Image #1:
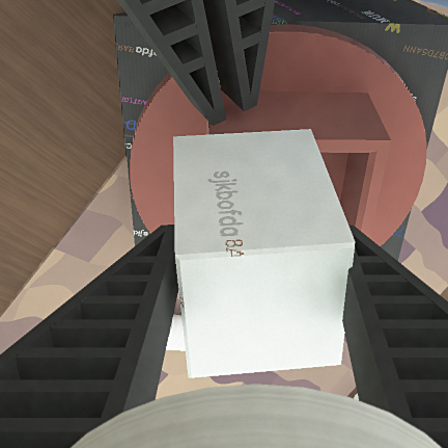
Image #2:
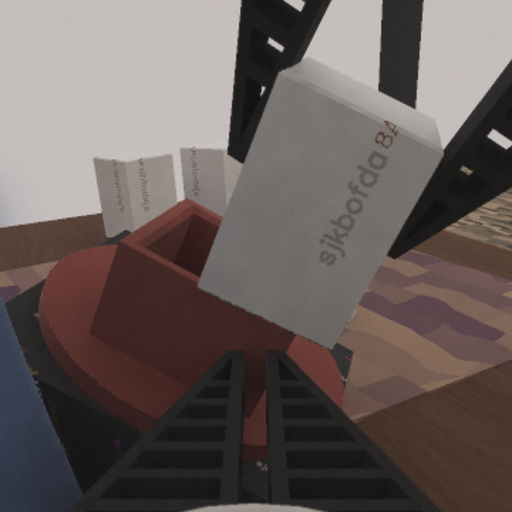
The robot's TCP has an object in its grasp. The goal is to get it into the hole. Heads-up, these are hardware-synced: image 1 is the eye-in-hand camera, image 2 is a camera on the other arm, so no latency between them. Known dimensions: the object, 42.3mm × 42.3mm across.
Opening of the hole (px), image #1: (293, 214)
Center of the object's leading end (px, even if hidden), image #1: (243, 190)
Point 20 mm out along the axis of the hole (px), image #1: (300, 251)
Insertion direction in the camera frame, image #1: [-0.08, -0.64, 0.76]
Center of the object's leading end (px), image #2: (276, 291)
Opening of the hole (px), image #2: (234, 258)
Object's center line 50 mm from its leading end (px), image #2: (349, 136)
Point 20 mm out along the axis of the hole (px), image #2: (259, 203)
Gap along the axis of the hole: 1.4 mm
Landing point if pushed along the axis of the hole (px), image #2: (274, 295)
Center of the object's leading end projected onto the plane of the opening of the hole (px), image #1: (243, 187)

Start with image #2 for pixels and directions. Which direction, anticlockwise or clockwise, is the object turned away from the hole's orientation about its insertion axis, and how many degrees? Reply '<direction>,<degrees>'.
anticlockwise,3

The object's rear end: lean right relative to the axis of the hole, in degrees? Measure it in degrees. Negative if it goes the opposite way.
-2

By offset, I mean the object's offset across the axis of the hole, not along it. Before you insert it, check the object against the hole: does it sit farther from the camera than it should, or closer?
Closer

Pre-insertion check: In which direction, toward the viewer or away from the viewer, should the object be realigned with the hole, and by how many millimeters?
Away from the viewer, 12.1 mm

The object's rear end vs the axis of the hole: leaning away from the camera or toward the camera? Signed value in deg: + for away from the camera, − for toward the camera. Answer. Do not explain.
-2

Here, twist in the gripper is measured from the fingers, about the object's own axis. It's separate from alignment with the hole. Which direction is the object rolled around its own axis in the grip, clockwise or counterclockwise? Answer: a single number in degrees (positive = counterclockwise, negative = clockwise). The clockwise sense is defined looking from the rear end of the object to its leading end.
0

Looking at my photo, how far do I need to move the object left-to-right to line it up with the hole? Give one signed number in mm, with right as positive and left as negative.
-16.6 mm
